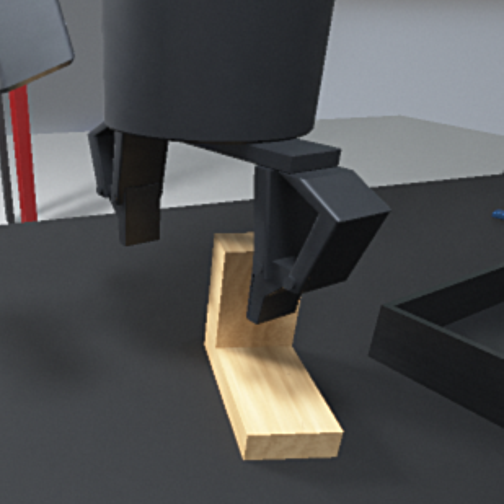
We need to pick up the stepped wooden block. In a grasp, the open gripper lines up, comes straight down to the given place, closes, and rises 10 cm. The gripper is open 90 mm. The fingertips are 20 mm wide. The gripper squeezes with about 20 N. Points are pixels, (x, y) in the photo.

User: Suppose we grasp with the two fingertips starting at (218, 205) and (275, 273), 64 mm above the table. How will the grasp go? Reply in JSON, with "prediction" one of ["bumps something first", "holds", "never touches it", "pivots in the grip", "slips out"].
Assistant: {"prediction": "never touches it"}
